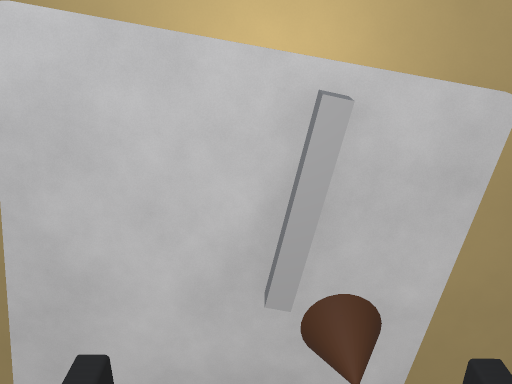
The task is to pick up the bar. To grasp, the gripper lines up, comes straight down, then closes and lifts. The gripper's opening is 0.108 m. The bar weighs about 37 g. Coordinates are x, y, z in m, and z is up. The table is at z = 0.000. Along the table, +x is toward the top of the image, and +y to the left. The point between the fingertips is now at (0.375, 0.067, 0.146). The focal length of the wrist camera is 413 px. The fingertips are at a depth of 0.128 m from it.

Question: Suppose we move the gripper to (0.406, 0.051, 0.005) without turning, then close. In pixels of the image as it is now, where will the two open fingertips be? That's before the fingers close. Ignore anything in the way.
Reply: (209, 148) and (390, 150)

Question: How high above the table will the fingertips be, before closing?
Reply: 0.005 m

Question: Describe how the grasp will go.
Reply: It's held firmly, and lifts cleanly.

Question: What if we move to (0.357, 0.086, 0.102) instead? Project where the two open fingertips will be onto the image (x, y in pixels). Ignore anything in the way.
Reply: (108, 326) and (362, 329)

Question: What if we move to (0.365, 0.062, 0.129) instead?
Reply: (147, 360) and (450, 363)
